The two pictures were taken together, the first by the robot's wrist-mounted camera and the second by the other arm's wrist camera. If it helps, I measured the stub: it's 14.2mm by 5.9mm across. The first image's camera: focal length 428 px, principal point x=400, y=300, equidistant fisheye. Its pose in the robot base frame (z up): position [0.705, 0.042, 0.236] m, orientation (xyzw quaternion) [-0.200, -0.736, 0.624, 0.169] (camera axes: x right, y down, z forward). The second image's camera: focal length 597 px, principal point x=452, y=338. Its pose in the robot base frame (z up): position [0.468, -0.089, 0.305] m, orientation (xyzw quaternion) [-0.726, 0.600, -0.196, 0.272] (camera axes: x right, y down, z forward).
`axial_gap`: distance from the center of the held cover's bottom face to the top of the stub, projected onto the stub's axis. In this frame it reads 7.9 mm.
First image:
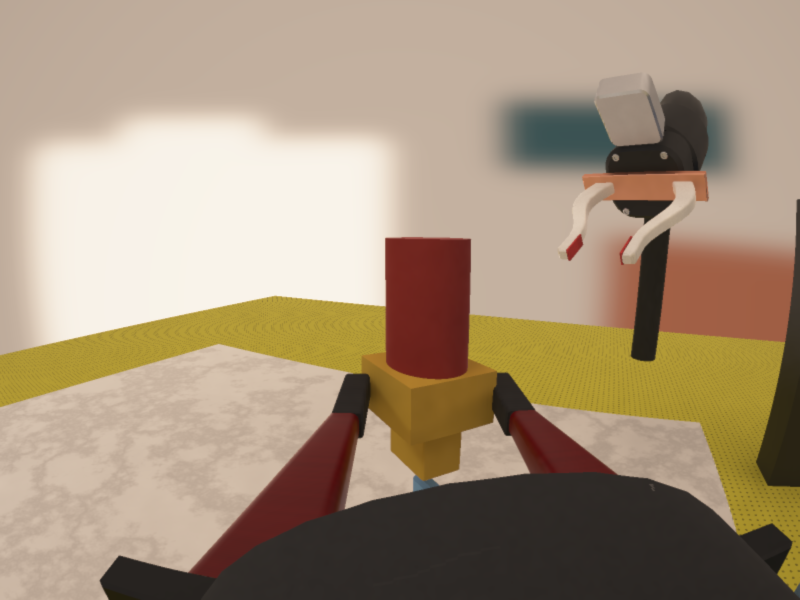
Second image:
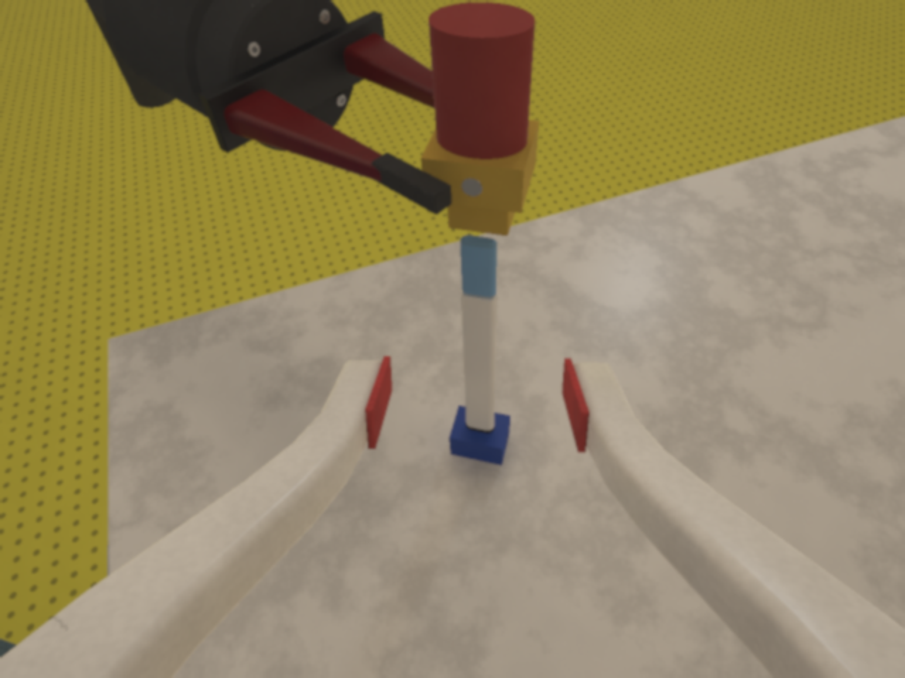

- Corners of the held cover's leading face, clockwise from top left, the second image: x=457, y=204, x=515, y=212, x=507, y=237, x=447, y=228
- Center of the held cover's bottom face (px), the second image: x=481, y=220
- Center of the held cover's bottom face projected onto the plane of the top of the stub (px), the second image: x=481, y=236
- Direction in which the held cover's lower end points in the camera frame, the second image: [0.04, 0.63, 0.78]
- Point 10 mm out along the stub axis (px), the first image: x=429, y=455
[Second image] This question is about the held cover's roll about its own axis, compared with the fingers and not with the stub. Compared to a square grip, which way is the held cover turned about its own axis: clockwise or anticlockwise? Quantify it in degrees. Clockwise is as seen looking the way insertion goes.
Anticlockwise, 27 deg
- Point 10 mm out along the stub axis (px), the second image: x=478, y=217
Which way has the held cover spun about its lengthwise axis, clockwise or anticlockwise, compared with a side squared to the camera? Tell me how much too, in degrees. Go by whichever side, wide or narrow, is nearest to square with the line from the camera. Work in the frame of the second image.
Clockwise, 13 deg
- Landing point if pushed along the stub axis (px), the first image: x=423, y=480
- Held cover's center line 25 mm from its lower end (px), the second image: x=481, y=161
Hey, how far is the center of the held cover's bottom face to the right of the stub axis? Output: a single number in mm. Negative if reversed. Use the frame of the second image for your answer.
1.3
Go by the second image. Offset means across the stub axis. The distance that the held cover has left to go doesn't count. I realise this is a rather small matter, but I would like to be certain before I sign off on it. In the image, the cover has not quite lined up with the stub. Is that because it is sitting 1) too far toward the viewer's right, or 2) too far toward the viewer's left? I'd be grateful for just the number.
1
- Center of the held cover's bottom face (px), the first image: x=423, y=460
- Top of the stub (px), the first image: x=428, y=480
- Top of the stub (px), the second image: x=478, y=238
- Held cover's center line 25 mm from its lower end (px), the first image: x=425, y=389
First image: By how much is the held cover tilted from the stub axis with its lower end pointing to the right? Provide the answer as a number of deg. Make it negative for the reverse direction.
0
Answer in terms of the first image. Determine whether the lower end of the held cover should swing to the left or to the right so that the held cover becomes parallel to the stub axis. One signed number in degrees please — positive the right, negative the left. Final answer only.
0
